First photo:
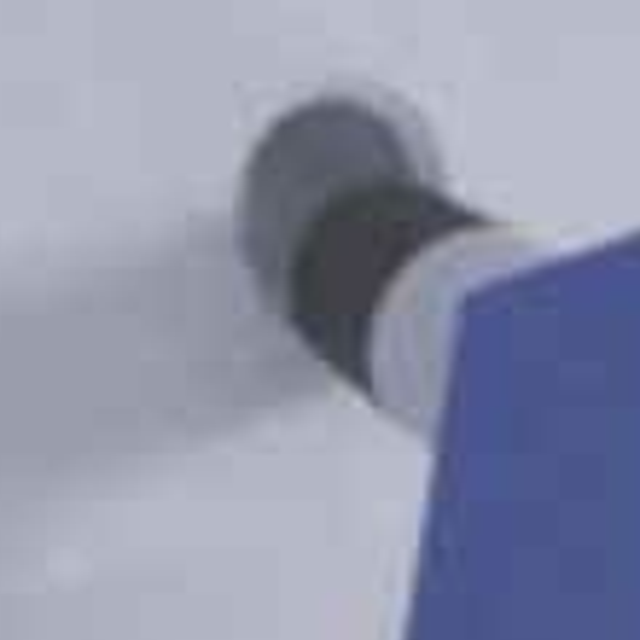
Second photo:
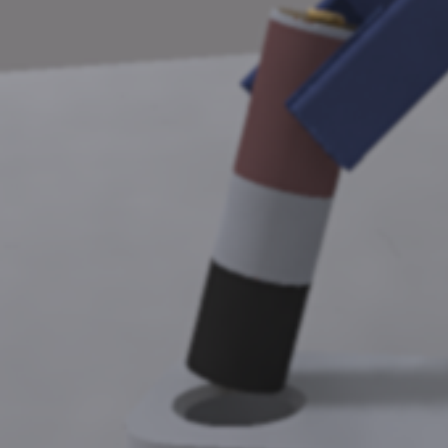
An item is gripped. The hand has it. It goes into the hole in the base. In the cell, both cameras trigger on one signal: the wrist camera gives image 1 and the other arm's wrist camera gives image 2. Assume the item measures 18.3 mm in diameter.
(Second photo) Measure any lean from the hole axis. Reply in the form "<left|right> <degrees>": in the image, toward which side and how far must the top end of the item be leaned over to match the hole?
left 16

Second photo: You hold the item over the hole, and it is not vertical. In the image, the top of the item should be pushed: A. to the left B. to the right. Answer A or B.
A

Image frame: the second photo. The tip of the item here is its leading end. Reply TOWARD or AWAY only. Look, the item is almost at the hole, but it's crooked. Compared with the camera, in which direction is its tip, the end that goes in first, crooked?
TOWARD

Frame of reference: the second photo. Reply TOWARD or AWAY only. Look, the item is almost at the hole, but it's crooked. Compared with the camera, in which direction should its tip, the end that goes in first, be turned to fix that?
AWAY

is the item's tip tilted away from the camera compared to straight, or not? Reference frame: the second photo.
no

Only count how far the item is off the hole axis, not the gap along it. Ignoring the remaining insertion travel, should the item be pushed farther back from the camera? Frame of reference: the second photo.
No.
